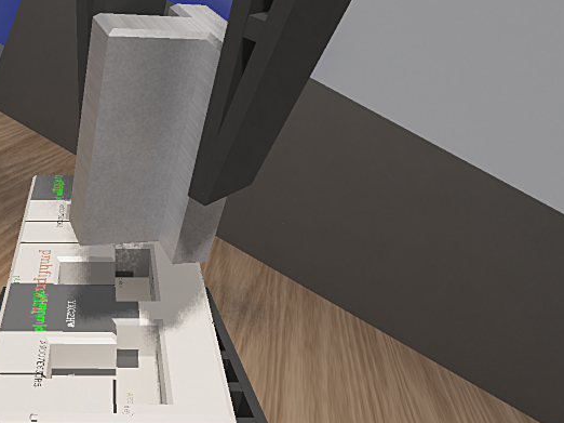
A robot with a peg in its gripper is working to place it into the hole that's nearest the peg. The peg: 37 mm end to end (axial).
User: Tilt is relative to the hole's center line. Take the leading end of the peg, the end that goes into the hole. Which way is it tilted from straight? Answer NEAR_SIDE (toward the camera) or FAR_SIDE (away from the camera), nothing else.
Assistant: FAR_SIDE
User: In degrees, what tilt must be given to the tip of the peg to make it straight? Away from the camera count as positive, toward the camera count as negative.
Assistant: -5°
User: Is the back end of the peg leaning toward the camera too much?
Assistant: Yes
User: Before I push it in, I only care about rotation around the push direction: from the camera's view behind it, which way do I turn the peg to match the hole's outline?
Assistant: Clockwise
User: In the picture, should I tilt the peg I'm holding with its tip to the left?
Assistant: No
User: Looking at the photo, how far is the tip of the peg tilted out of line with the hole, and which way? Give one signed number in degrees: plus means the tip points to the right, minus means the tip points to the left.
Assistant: -8°
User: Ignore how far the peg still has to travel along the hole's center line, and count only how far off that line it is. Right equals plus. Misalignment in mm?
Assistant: 4 mm
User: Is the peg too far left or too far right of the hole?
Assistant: right
